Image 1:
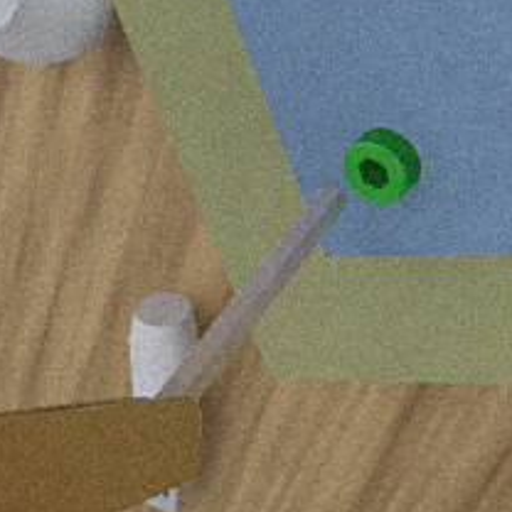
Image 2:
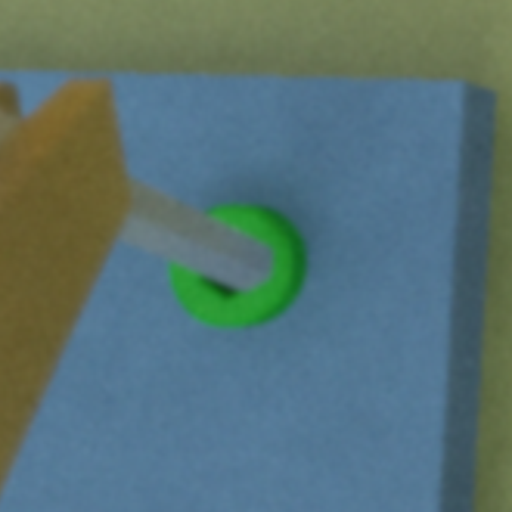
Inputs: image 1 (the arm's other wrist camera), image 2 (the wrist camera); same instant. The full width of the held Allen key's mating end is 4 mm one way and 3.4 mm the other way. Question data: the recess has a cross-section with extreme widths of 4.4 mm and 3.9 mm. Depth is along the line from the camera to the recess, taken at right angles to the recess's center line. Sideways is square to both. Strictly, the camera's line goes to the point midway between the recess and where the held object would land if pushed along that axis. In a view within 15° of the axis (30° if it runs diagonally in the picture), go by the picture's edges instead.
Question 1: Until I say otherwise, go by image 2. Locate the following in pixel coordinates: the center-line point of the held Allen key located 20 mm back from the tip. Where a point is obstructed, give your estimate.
(148, 218)
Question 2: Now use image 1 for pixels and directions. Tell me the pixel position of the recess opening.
(372, 175)
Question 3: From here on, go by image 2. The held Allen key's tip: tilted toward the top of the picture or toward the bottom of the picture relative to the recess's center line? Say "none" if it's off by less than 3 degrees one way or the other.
down
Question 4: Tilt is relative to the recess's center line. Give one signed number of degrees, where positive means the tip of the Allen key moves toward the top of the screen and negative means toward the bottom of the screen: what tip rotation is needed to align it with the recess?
8.3
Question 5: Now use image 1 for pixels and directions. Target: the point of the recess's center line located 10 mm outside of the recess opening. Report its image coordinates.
(328, 217)
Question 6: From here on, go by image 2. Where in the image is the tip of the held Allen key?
(248, 264)
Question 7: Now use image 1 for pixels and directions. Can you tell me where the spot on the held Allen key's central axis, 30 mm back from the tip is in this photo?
(191, 379)
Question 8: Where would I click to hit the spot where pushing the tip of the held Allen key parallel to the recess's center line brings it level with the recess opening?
(353, 177)
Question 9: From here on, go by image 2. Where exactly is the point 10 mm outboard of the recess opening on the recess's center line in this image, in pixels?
(179, 266)
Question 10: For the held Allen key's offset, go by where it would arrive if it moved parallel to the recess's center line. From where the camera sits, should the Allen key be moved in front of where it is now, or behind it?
behind
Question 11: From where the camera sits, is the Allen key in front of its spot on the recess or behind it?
in front
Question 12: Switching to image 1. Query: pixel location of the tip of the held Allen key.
(335, 194)
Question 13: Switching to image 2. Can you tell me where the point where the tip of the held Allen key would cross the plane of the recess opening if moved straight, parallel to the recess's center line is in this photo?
(268, 264)
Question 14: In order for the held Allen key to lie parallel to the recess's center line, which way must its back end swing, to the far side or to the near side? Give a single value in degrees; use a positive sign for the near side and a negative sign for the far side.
-0.6
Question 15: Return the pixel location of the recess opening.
(228, 265)
